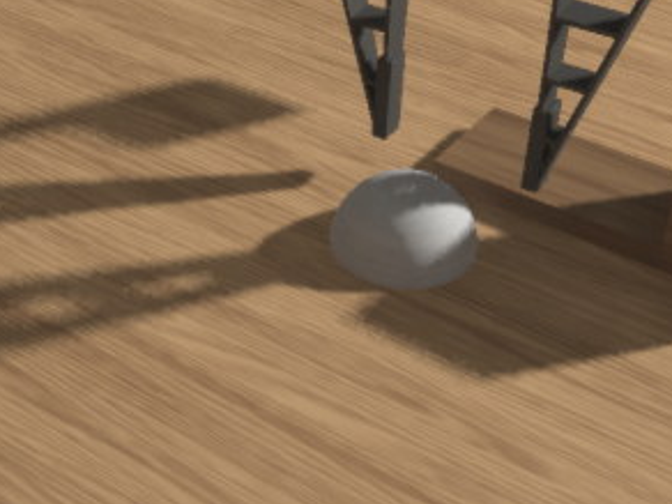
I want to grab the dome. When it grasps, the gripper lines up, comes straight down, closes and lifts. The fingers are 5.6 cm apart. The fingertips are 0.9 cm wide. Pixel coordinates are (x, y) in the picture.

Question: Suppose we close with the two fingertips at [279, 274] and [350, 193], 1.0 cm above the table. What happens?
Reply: A finger hits the dome on the way in.
